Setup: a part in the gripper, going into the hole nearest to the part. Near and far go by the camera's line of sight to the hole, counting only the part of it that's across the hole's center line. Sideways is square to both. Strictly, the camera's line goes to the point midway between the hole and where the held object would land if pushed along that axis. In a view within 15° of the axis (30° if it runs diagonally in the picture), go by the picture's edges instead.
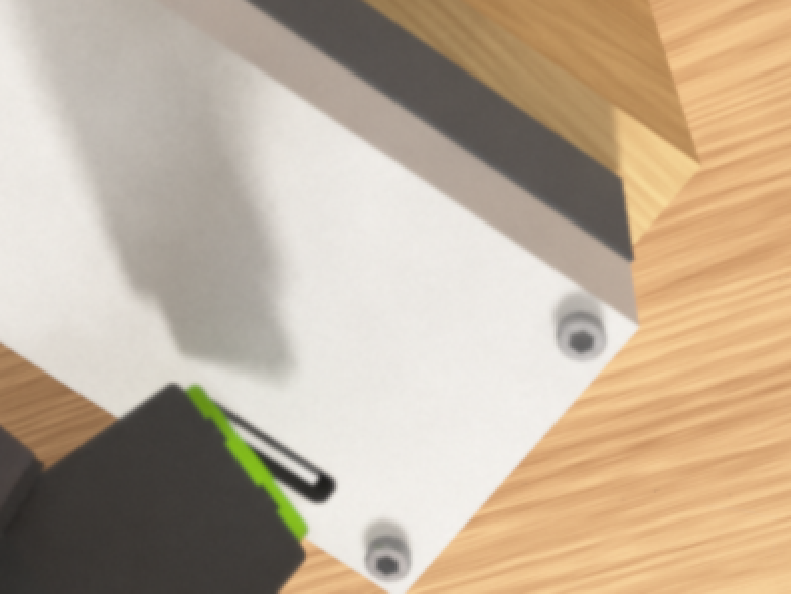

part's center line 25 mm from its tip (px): (131, 565)
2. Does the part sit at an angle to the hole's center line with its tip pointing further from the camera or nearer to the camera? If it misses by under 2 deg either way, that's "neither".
further
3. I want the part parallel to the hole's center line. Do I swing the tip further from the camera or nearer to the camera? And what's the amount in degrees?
nearer, 5 deg
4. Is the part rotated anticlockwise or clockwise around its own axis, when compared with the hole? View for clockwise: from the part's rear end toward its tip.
clockwise
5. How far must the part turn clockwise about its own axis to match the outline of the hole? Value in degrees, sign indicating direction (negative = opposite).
-8
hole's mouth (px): (255, 447)
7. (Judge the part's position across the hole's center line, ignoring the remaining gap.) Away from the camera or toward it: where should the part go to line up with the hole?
Away from it
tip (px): (244, 462)
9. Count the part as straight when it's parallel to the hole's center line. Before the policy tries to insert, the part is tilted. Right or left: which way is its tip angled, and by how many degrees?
Right, 18 degrees
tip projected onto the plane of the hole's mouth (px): (257, 429)
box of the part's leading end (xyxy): [181, 384, 309, 541]
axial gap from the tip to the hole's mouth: 6.8 mm
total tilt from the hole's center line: 18 deg
